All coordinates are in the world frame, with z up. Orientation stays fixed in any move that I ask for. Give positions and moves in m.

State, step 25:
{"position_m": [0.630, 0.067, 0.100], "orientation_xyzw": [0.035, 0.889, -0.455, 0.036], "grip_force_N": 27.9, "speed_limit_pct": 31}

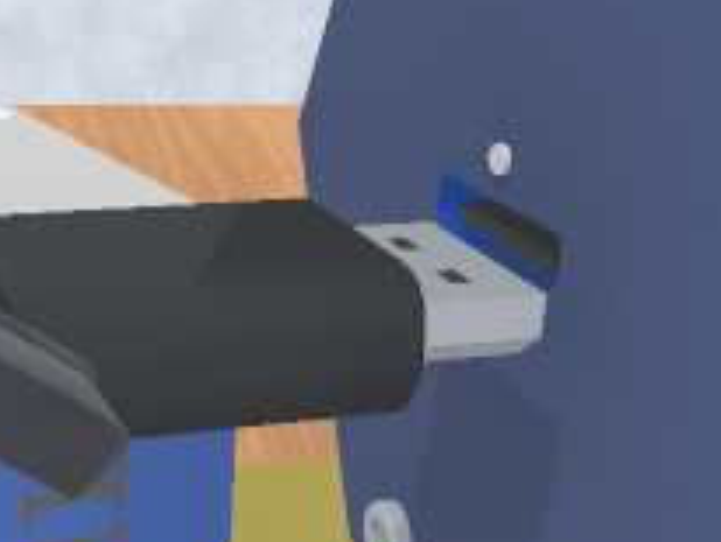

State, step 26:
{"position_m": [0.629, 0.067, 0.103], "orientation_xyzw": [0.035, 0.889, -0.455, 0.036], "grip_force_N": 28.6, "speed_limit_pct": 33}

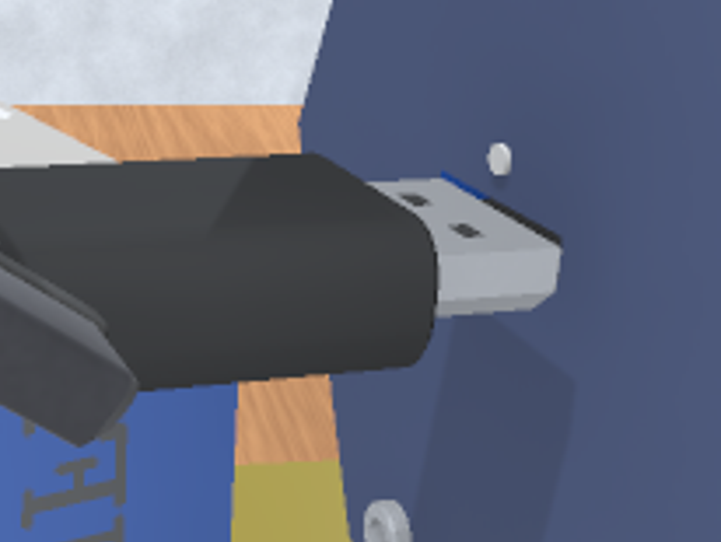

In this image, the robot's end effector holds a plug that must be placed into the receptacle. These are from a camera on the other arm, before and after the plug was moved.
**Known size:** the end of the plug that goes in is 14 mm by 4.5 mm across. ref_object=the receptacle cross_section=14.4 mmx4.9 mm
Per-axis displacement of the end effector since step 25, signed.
[-0.001, 0.000, 0.003]
